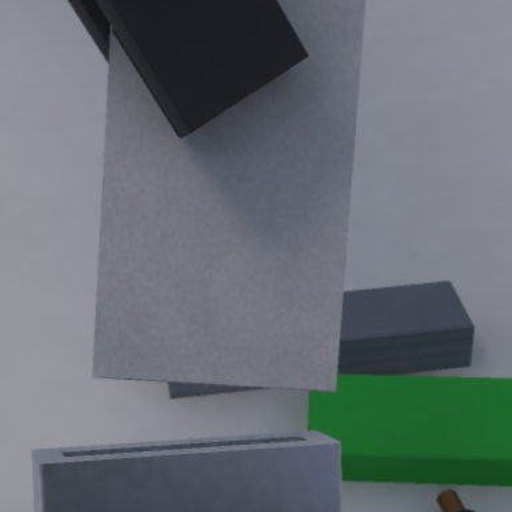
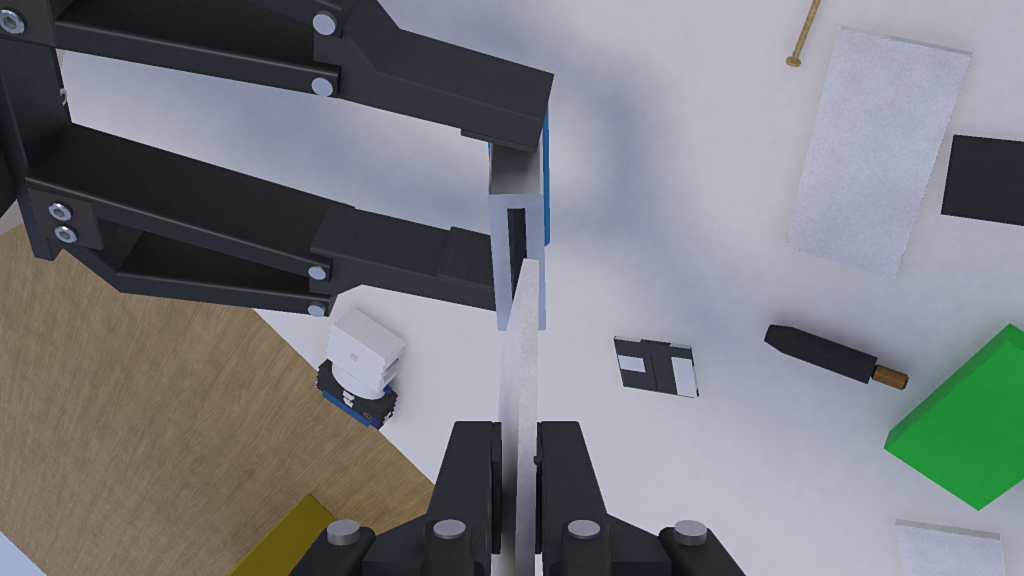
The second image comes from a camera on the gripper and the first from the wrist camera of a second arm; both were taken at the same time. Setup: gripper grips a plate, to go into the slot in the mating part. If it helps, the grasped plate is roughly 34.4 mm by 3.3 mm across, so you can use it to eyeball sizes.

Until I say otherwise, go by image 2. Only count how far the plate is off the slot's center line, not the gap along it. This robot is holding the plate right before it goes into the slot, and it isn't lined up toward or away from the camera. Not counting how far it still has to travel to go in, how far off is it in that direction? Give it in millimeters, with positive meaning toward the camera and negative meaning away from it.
-4.4 mm
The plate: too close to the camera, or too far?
Too far
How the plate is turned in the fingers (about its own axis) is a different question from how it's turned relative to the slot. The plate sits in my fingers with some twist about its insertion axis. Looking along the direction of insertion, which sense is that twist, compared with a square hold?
Clockwise
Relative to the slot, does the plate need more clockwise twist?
No.
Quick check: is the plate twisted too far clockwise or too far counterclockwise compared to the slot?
clockwise
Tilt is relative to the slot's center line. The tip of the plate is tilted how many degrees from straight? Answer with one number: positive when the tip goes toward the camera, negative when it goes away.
+5.2°
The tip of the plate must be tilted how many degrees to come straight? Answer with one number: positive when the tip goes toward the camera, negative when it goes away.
-5.2°
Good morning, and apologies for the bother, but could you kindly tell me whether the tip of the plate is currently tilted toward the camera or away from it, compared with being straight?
Toward
